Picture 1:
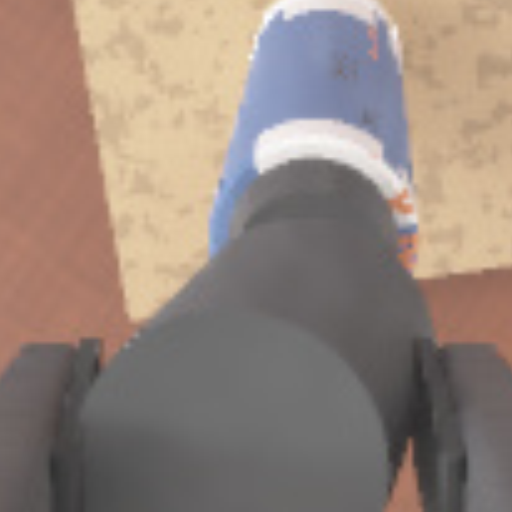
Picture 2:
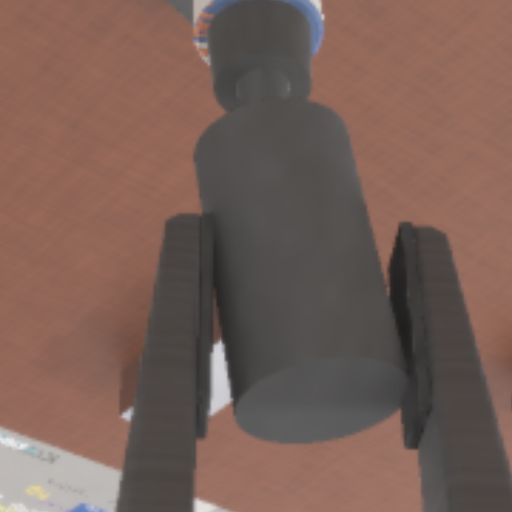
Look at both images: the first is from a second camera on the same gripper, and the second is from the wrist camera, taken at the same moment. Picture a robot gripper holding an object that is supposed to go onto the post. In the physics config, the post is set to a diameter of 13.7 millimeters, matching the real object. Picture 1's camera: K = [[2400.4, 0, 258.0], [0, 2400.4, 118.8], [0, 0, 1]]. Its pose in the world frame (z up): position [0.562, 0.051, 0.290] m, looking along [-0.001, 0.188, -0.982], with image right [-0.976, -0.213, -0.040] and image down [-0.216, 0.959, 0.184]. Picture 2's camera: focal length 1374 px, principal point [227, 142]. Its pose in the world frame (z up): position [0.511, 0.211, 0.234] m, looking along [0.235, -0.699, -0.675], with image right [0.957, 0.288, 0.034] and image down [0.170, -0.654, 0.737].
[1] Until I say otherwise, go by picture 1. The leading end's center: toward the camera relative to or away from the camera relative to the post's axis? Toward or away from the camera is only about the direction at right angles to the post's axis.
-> away
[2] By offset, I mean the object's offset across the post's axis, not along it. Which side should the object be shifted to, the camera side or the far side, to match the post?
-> The camera side, 2 mm.
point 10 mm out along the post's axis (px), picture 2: [269, 185]
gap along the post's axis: 6 mm
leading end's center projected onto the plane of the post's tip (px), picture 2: [268, 109]
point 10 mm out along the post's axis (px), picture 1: [306, 326]
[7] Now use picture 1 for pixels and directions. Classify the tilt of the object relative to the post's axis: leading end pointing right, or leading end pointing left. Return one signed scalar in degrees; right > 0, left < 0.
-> 6.6
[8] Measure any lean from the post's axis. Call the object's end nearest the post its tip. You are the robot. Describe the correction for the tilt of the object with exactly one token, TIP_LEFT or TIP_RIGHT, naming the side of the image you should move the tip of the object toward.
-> TIP_LEFT
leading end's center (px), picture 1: [306, 345]
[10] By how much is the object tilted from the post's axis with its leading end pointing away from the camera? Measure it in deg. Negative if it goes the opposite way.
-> 3.4
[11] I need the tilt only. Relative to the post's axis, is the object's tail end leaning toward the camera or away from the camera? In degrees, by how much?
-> 3.4° toward
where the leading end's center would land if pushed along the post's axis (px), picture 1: [307, 322]
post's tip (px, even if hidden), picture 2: [265, 123]
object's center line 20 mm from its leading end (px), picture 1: [264, 410]
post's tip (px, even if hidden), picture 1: [309, 290]
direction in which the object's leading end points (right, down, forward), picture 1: [0.15, -0.12, 0.98]
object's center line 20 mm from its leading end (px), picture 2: [299, 289]
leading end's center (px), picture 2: [270, 146]
